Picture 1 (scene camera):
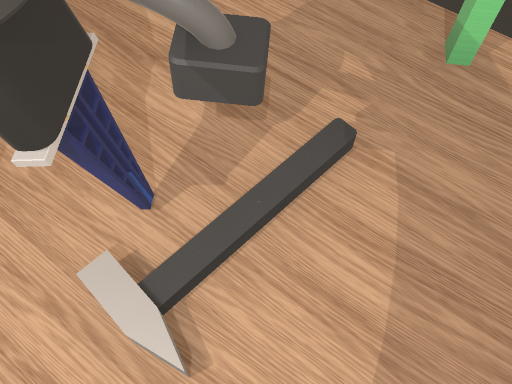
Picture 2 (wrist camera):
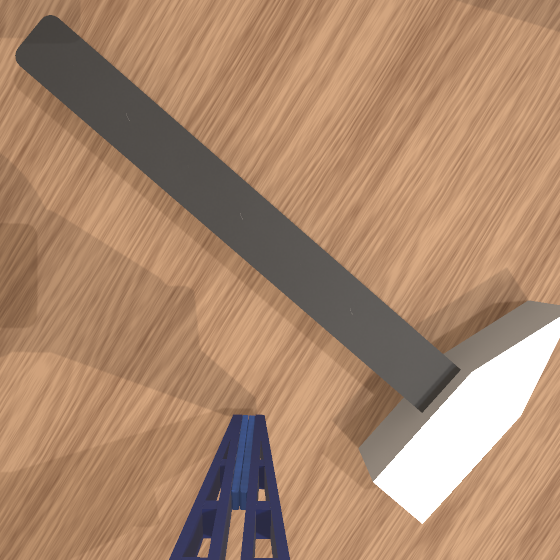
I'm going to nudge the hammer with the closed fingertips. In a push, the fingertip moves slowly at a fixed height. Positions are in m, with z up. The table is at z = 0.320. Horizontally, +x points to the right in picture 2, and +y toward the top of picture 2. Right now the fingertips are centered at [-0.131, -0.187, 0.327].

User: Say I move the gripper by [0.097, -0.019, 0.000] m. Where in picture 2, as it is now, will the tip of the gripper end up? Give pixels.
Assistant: [487, 466]

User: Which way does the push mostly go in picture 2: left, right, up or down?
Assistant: right

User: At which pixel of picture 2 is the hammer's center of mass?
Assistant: [426, 389]

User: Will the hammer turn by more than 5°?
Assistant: Yes.
